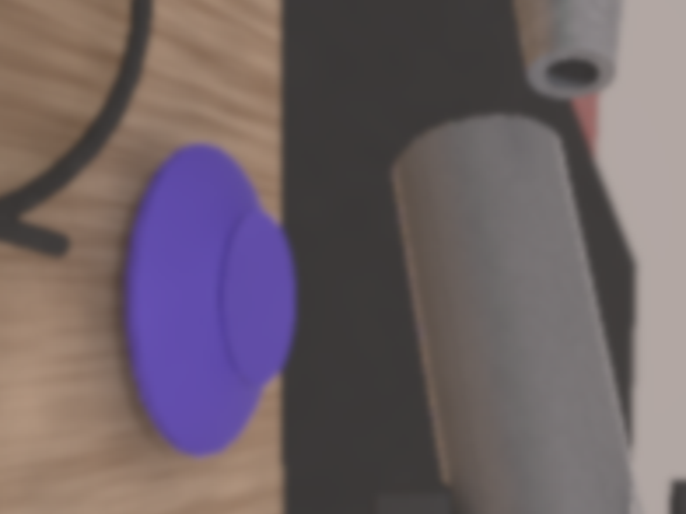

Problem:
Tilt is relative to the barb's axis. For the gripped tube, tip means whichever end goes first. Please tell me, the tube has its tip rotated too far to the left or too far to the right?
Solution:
Too far to the left.
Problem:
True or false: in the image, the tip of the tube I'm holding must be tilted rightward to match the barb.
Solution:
True
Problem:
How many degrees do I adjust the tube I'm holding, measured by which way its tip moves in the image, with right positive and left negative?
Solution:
10°
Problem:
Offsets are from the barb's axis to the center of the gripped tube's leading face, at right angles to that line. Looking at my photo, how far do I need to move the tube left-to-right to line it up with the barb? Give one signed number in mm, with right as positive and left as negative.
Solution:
+7.0 mm
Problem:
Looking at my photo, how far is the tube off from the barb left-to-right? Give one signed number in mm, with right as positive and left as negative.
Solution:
-7.0 mm
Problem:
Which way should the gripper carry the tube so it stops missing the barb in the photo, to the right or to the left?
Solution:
It should carry it to the right.
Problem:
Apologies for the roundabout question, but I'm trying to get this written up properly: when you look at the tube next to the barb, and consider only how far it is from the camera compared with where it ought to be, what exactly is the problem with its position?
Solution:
It's too far from the camera
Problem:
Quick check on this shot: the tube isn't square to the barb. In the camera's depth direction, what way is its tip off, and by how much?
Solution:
Toward the camera, 2°
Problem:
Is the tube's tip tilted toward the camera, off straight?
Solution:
Yes.
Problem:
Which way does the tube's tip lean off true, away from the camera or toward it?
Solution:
Toward
